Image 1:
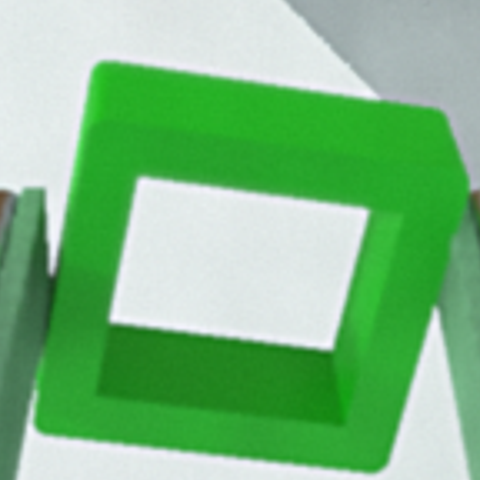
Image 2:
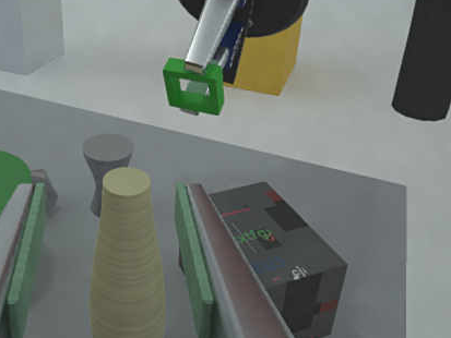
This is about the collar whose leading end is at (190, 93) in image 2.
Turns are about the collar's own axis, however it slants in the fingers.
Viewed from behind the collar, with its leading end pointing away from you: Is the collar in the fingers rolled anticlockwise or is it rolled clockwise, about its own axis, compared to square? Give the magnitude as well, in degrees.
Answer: clockwise, 11 deg
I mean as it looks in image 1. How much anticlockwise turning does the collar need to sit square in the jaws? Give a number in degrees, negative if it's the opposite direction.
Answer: 11
